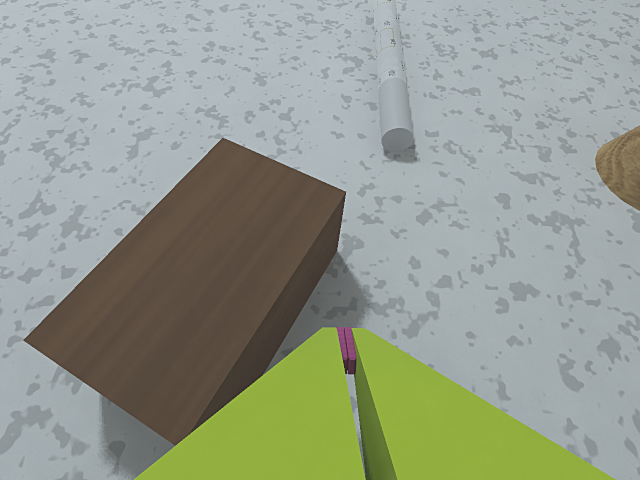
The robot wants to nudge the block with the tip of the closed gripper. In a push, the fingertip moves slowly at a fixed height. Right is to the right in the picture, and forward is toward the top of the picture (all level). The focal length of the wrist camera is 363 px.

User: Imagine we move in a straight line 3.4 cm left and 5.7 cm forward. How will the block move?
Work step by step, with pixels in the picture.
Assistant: The push goes from (343, 334) to (243, 178).
In the picture, it goes mostly up.
The center of mass is at (220, 284). Projected to the push's height, it's at (209, 262).
The push's line passes right of the center of mass.
Pushing up, right of the center of mass, turns it counterclockwise.
Answer: It slides, and turns counterclockwise by about 35° (seen from above).

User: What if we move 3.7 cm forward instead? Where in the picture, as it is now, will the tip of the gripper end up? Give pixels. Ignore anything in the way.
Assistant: (339, 226)

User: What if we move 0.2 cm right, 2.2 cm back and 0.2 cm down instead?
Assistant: (352, 421)

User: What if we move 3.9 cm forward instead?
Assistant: (339, 220)

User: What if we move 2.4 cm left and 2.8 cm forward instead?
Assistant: (266, 246)

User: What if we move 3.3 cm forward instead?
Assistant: (340, 236)

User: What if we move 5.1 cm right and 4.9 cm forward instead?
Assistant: (479, 201)

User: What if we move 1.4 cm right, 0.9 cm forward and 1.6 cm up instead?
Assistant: (400, 284)
